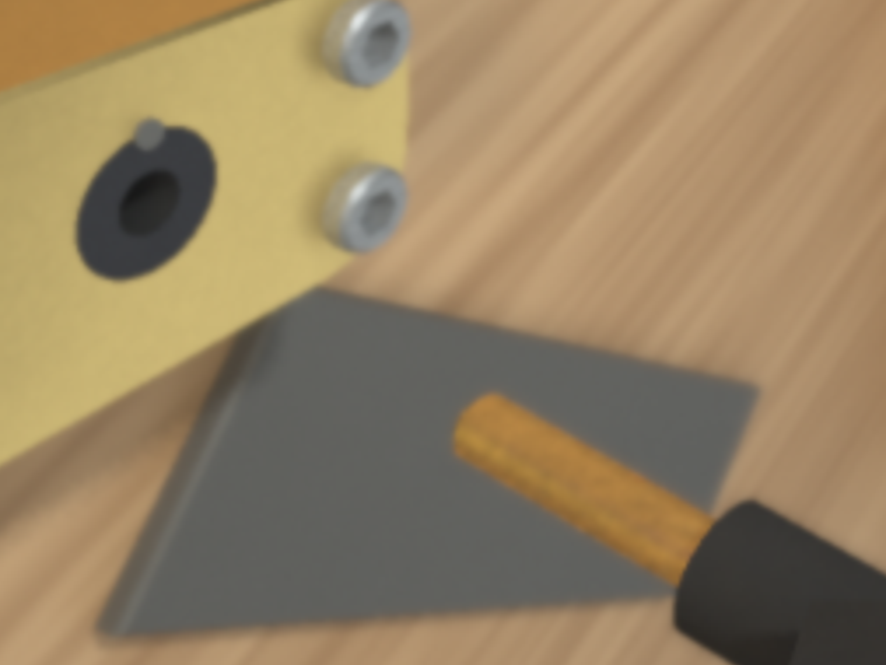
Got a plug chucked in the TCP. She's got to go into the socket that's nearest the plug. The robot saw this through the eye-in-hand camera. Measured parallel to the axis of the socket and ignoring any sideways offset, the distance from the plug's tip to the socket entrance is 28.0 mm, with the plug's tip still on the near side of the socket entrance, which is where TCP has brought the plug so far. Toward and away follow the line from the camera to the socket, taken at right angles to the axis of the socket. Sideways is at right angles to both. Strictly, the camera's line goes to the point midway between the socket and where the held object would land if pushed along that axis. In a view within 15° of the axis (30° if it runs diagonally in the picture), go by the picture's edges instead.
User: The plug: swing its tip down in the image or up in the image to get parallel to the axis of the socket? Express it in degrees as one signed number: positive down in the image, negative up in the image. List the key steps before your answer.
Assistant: Tip at (471, 421)
20 mm back along its center line: (748, 583)
If it were straight, that would be at (767, 553)
The difference has a component of 34.3 px down in the image
At about 20.11 px/mm, that's 34.3 / 20.11 = 1.7 mm
Its tail end leans asin(1.7 / 20) = 5° that way, so its tip points up in the image
=> +5
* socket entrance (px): (149, 203)
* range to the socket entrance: 12.2 cm
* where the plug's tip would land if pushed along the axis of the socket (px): (116, 262)
